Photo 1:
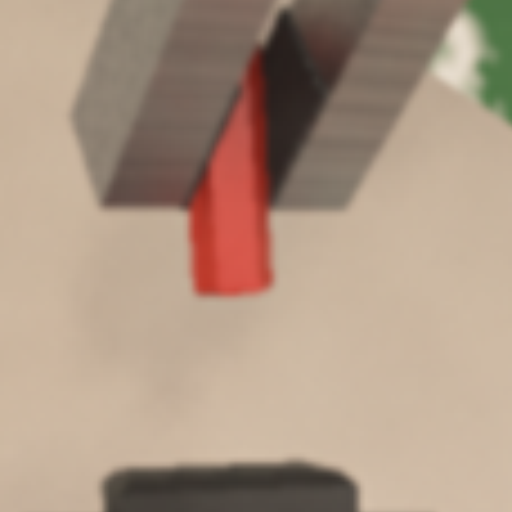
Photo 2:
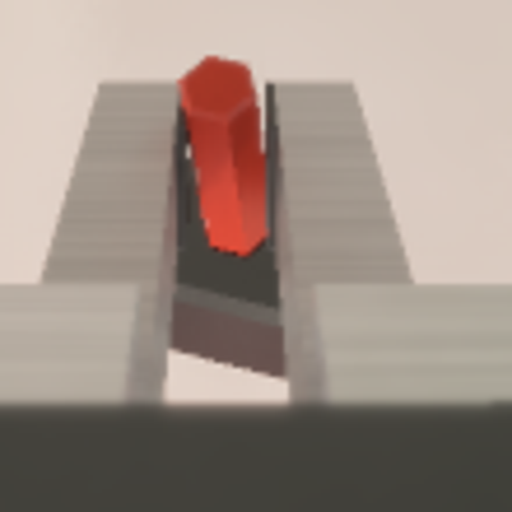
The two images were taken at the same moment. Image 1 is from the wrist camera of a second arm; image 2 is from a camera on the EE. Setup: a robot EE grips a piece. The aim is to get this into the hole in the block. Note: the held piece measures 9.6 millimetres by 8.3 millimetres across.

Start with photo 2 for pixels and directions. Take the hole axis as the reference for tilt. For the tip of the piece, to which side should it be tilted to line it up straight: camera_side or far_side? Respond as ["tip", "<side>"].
["tip", "camera_side"]
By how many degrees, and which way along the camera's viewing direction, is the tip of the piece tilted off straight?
6.5° away from the camera
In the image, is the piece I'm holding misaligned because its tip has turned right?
Yes
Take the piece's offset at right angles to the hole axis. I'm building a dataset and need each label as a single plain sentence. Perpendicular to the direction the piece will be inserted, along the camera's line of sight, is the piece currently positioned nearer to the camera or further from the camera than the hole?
It is positioned nearer to the camera.
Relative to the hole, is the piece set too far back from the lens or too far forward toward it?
Too far forward toward the lens, 14 mm.
